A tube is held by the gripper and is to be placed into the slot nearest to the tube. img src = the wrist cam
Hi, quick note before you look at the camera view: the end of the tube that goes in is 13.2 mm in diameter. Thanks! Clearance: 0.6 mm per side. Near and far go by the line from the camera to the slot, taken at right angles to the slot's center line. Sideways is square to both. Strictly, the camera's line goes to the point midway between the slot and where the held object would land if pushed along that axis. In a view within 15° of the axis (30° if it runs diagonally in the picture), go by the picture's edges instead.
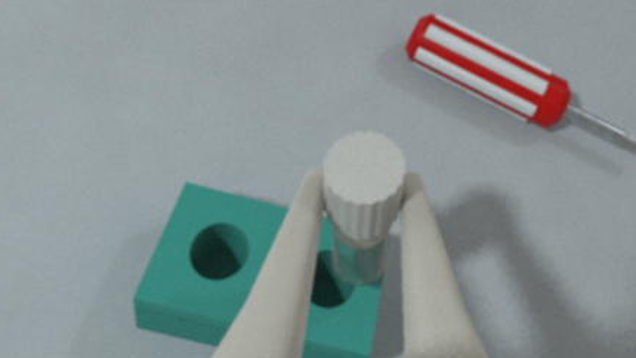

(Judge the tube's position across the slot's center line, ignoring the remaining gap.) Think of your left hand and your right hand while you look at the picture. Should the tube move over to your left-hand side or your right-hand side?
It should move over to the left-hand side.
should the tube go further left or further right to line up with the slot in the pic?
further left
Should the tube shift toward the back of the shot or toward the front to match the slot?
Toward the front
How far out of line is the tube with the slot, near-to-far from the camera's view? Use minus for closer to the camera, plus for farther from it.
+3.4 mm
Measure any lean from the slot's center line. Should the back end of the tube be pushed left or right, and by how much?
Right, 10°
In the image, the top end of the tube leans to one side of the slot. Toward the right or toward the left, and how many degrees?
Toward the left, 10°
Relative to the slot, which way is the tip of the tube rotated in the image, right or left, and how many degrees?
Right, 10 degrees
